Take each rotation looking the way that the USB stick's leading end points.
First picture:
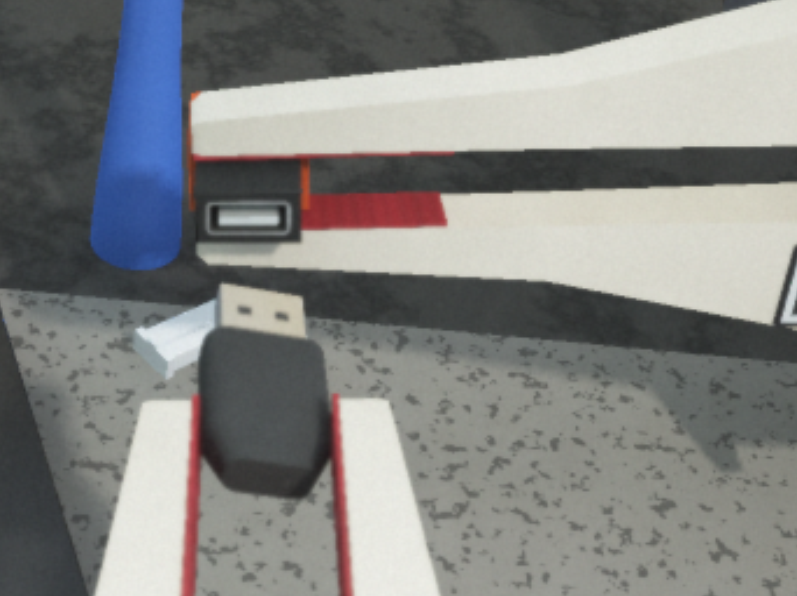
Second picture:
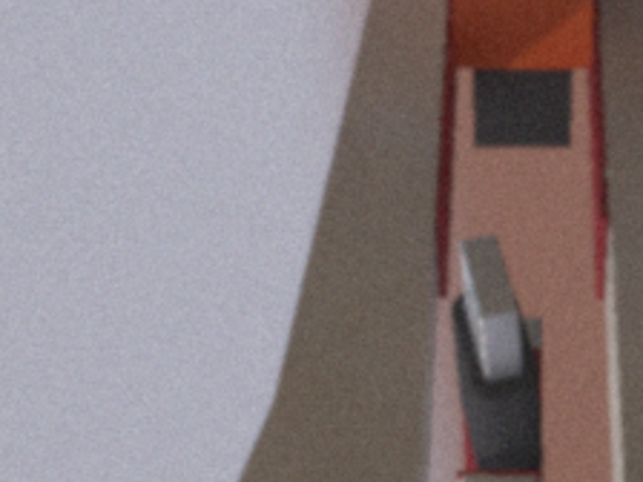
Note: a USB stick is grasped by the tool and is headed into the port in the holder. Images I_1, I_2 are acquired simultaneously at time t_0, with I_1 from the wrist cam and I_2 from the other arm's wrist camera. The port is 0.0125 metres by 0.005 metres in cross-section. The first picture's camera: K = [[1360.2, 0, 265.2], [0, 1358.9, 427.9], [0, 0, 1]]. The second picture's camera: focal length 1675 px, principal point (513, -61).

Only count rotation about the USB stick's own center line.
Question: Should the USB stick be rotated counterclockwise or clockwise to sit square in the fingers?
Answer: Counterclockwise
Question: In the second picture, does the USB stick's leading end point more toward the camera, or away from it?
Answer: Toward
